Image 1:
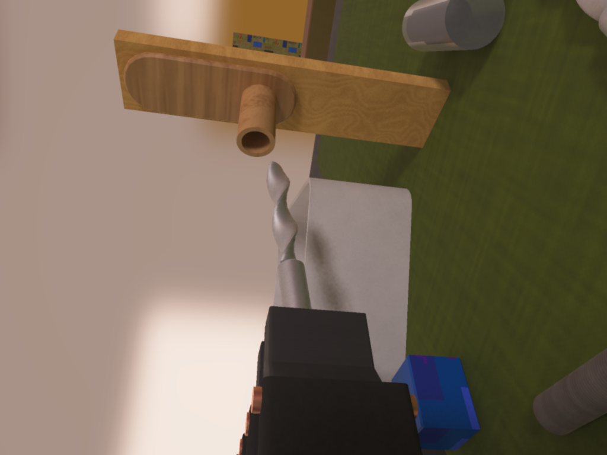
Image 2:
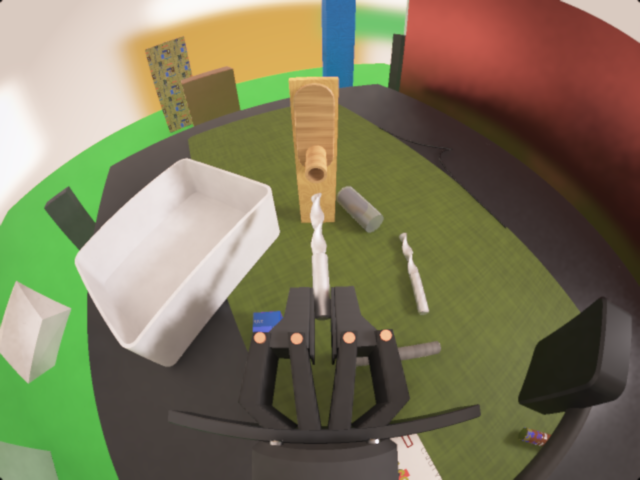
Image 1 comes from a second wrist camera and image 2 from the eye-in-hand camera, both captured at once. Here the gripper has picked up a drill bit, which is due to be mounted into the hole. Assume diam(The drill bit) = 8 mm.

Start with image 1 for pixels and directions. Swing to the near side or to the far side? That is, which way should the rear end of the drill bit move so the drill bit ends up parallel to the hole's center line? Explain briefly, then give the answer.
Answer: Leading end at (276, 168)
50 mm back along its center line: (293, 288)
If it were straight, that would be at (272, 291)
The difference has a component of 2.5 px to the near side
At about 1.86 px/mm, that's 2.5 / 1.86 = 1.3 mm
Its rear end leans asin(1.3 / 50) = 1° that way, so its leading end points to the far side
Answer: far side
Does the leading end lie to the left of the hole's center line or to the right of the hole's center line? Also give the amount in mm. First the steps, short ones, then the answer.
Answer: Leading end at (276, 168), hole at (255, 142)
Gap along the axis ≈ 12.3 mm
Pushed straight in, it lands at (277, 145)
Its miss has a component of 21.5 px right
Scale that way ≈ 2.74 px/mm
Offset = 21.5 / 2.74 = 7.8 mm
Answer: right, 7.8 mm
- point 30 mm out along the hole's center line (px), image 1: (250, 203)
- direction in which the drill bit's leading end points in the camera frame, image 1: [-0.14, -0.76, 0.63]
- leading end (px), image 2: (316, 196)
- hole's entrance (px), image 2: (316, 174)
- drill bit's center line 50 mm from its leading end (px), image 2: (320, 269)
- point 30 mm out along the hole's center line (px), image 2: (316, 206)
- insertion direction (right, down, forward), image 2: [-0.01, -0.78, 0.63]
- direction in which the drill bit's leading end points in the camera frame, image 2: [-0.05, -0.85, 0.53]
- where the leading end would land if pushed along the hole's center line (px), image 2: (316, 184)
